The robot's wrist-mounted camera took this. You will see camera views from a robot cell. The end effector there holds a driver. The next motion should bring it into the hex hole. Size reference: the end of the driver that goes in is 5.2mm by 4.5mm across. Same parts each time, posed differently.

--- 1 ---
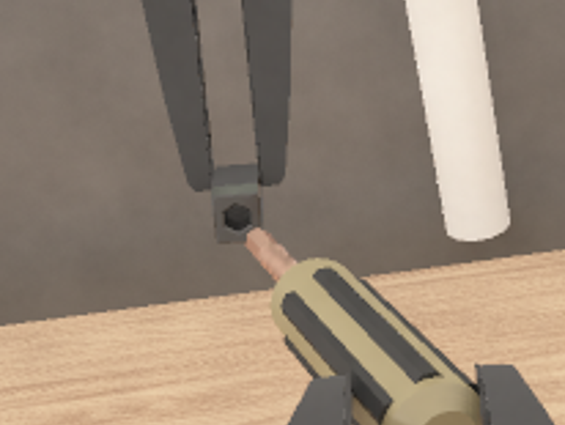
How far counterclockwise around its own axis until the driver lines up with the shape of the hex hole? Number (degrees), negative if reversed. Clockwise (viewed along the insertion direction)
7.9

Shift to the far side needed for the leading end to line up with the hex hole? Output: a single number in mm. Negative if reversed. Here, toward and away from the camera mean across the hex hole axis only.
0

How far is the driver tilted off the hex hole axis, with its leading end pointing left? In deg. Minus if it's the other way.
16.9

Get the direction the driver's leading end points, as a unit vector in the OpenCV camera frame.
[-0.45, -0.35, 0.82]

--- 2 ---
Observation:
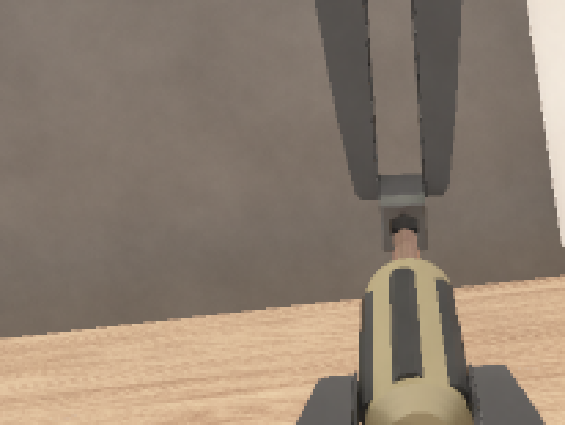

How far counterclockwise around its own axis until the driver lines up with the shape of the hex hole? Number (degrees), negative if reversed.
0.0

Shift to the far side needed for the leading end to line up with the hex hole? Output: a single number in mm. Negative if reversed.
0

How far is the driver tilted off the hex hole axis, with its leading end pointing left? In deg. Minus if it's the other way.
0.0

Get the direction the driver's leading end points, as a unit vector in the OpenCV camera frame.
[-0.10, -0.35, 0.93]

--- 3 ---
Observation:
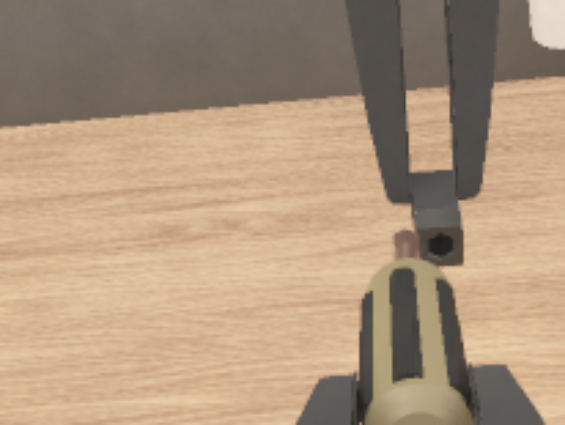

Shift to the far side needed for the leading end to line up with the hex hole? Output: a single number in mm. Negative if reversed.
6

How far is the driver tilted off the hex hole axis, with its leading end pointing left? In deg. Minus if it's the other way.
-0.8

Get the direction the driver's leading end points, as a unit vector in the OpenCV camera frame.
[-0.10, -0.35, 0.93]

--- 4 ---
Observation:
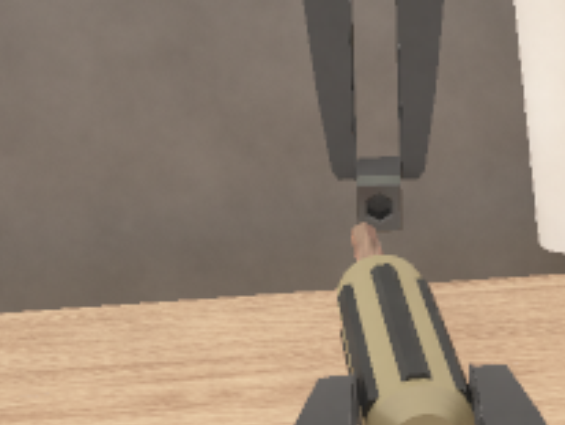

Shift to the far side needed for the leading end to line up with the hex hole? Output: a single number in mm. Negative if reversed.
-1

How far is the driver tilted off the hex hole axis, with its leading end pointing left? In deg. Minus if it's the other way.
5.8

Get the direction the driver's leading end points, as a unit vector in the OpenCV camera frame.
[-0.20, -0.37, 0.91]

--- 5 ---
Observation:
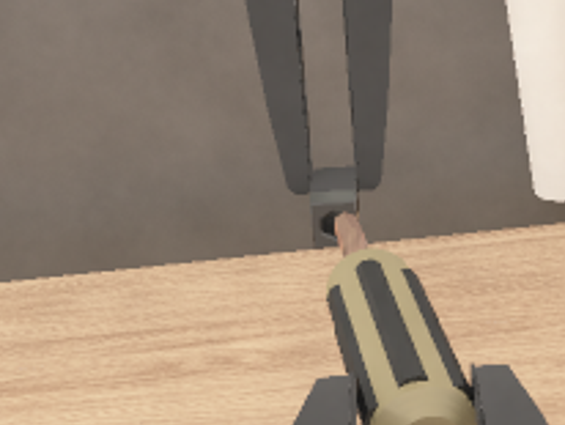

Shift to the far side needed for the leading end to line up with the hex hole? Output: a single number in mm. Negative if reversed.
5

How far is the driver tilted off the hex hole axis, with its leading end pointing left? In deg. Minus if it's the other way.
8.1

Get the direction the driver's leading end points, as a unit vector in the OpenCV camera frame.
[-0.24, -0.39, 0.89]

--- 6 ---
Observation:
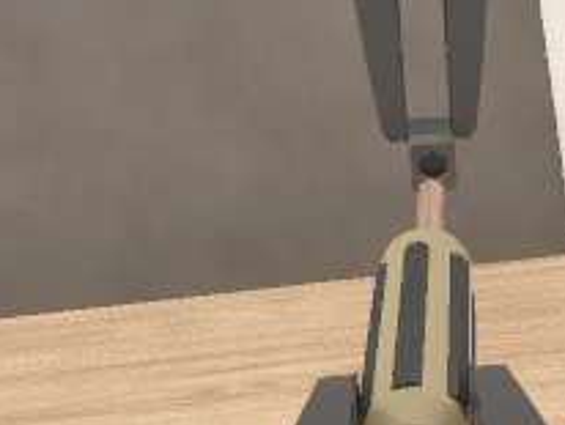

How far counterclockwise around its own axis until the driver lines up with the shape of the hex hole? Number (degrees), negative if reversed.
0.0

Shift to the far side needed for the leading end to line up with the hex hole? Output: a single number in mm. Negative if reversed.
-1

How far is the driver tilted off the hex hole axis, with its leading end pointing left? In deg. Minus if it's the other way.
-4.8

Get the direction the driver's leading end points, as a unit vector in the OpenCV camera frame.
[-0.03, -0.48, 0.88]

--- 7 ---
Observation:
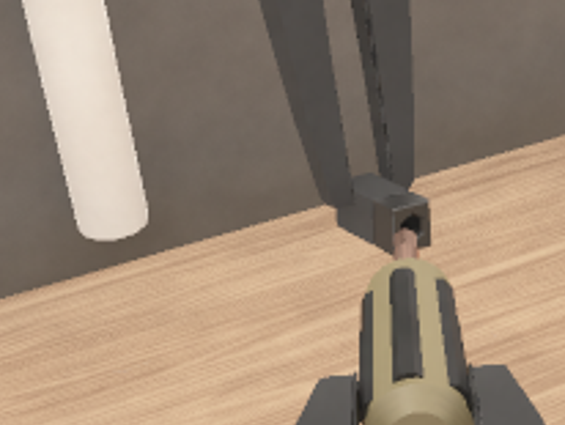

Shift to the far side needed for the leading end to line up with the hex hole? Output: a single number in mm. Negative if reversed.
3

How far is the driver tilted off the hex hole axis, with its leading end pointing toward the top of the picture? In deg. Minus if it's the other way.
15.1

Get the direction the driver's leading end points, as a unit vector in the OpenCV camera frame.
[-0.10, -0.35, 0.93]

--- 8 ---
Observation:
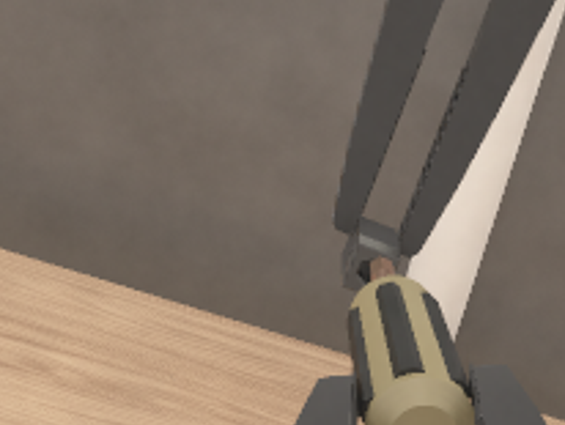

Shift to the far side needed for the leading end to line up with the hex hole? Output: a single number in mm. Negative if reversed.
4

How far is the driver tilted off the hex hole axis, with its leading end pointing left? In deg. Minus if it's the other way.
2.0

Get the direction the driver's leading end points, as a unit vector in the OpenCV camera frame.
[-0.16, -0.28, 0.95]
